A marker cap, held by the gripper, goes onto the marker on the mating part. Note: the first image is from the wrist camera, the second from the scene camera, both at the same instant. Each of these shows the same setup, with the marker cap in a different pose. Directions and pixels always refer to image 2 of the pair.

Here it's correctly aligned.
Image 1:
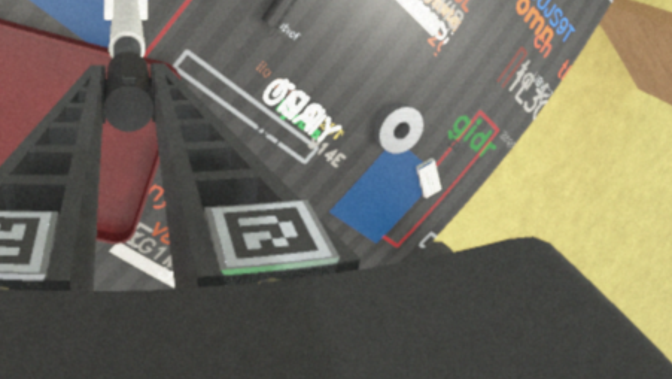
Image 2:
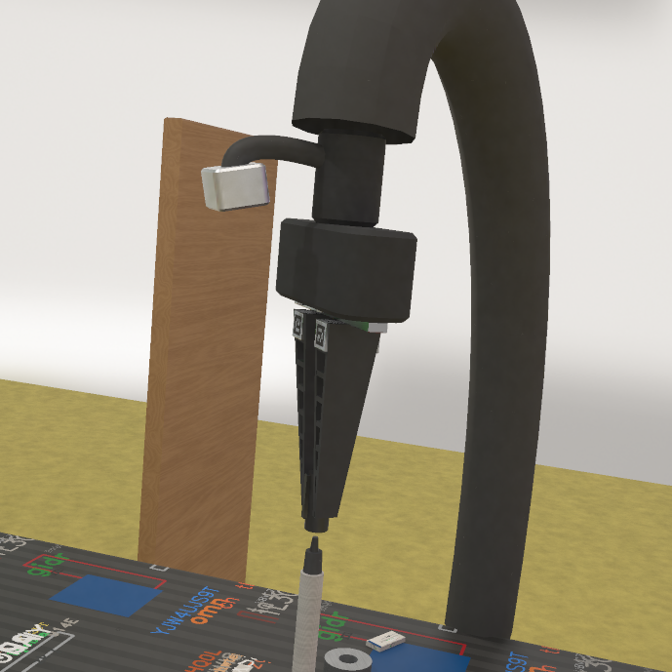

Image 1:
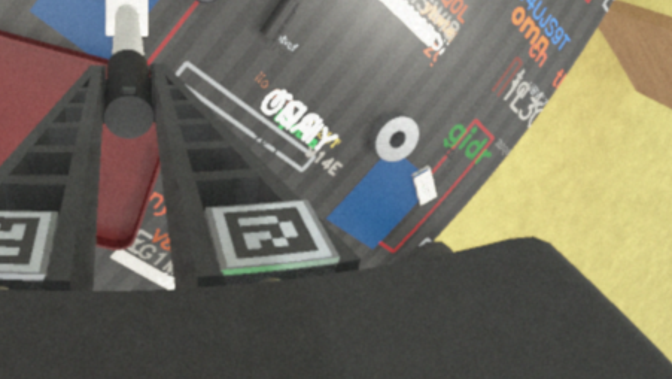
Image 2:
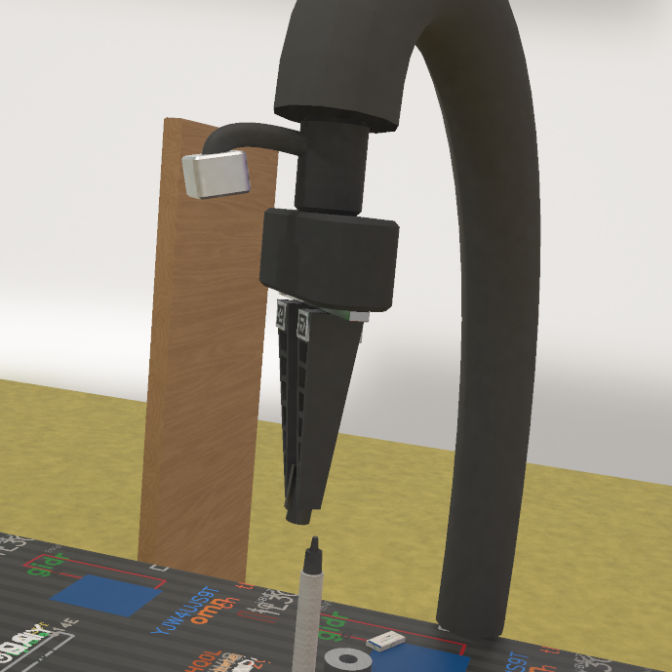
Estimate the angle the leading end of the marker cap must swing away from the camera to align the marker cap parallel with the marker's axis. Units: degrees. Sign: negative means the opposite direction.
2.4
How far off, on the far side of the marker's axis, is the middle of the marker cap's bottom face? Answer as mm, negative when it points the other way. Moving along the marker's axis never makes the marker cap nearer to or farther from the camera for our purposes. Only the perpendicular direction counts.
-5.1

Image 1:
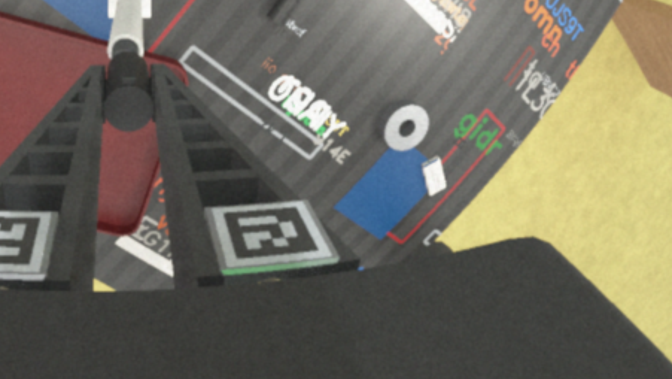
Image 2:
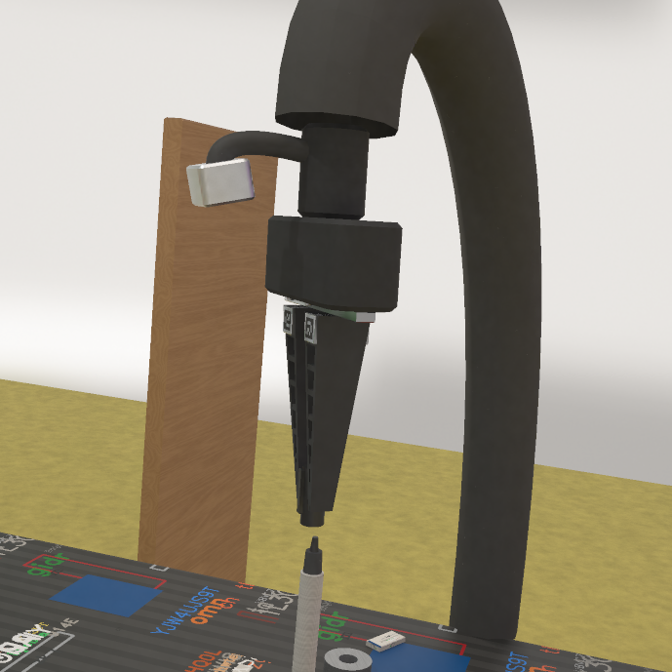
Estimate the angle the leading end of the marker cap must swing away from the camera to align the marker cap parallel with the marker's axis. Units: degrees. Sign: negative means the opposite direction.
1.1
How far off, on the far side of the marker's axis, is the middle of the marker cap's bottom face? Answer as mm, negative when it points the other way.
0.6

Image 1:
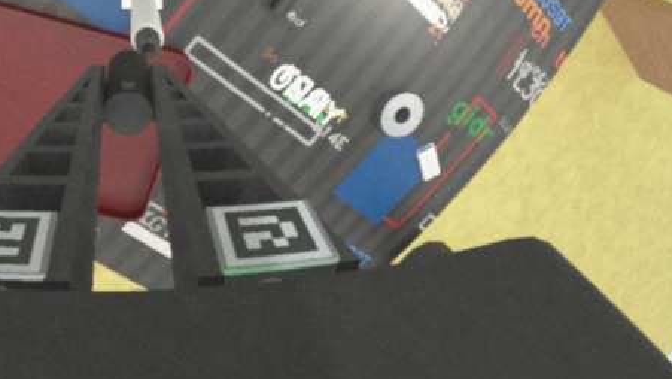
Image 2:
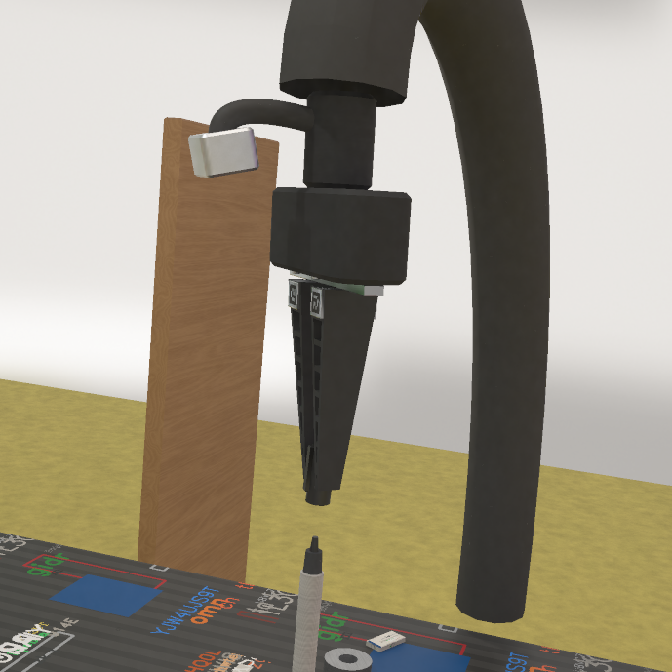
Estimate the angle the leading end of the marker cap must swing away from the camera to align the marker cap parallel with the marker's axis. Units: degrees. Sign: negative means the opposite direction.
0.1
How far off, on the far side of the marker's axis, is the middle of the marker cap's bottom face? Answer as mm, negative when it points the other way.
-9.2

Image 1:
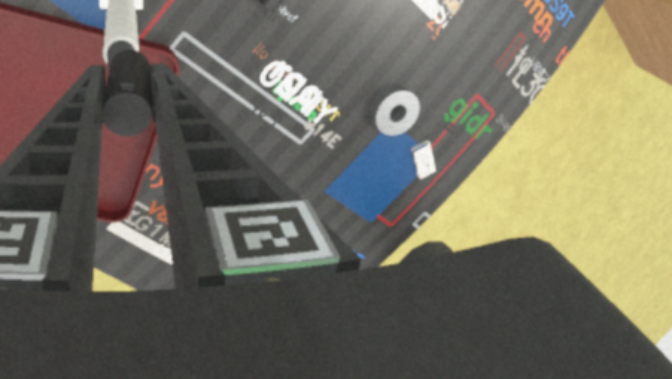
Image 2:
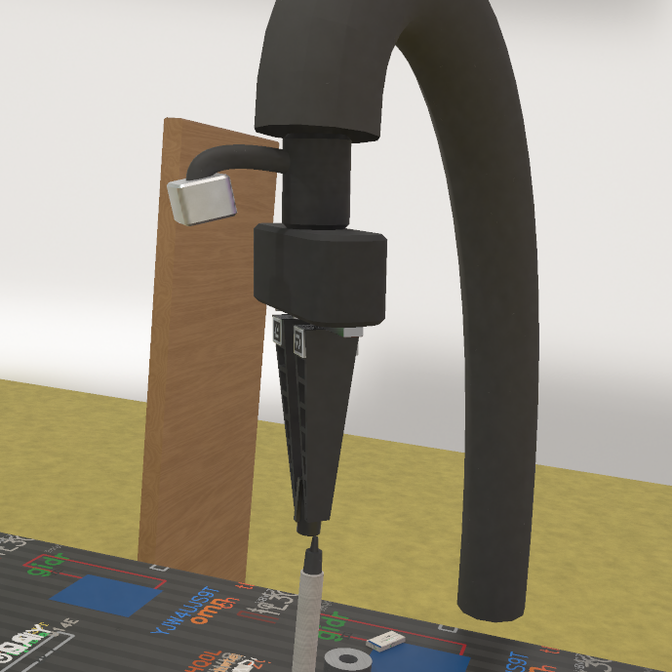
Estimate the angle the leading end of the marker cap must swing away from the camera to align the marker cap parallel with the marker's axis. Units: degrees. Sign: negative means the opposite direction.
-2.1
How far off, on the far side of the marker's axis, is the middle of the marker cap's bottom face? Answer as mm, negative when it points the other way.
1.6
